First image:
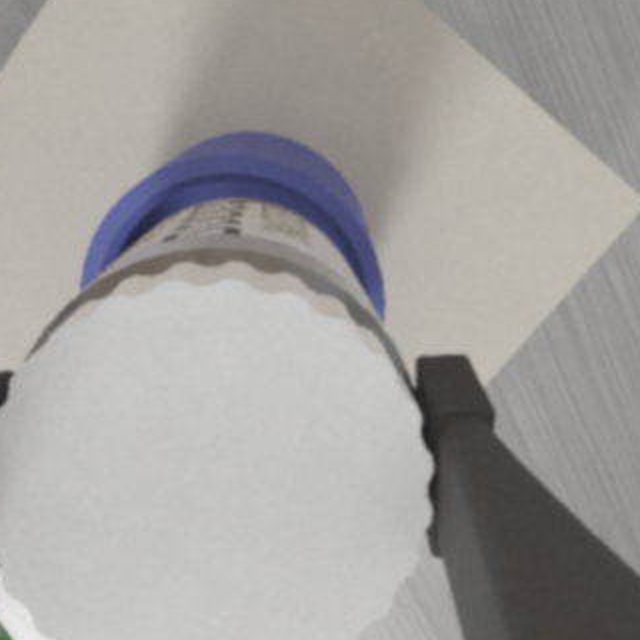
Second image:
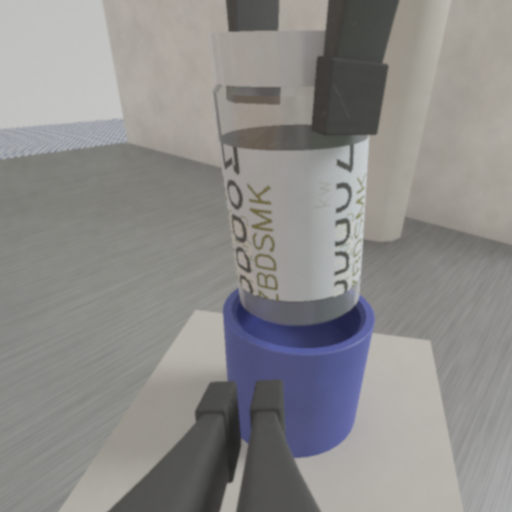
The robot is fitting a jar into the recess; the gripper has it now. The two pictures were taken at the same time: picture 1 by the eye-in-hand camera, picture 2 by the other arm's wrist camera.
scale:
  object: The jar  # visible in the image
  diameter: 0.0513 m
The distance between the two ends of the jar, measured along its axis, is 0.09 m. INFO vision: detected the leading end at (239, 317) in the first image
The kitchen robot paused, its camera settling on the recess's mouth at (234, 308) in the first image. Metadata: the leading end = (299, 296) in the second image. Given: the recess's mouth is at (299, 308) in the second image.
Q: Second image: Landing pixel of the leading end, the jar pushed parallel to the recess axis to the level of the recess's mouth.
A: (299, 306)
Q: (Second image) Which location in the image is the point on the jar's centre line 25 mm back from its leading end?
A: (297, 241)
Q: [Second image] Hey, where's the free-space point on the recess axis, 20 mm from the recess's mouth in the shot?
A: (302, 266)
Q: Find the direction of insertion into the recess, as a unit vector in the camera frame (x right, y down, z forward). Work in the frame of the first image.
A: [-0.05, -0.30, 0.95]
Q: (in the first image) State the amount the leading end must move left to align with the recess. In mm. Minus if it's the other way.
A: +2
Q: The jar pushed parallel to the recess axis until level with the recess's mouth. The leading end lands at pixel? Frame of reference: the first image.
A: (241, 311)
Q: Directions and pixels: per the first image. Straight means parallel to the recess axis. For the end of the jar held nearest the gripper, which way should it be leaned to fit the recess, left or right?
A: left
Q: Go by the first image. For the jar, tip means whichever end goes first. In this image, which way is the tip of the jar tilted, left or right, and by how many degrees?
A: Left, 2 degrees
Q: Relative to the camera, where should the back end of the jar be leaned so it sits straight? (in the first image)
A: Away from the camera
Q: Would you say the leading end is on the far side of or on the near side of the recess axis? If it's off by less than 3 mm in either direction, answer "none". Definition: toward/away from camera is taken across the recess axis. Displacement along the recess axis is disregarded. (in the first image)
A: none
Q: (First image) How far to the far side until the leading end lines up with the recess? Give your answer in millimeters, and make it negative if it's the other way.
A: 0
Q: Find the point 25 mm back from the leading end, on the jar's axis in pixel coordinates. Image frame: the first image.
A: (235, 347)
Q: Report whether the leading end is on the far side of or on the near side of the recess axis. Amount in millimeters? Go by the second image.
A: 2 mm to the far side
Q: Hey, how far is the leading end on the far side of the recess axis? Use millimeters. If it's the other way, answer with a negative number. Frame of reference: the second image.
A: +2
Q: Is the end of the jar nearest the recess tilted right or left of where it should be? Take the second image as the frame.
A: right
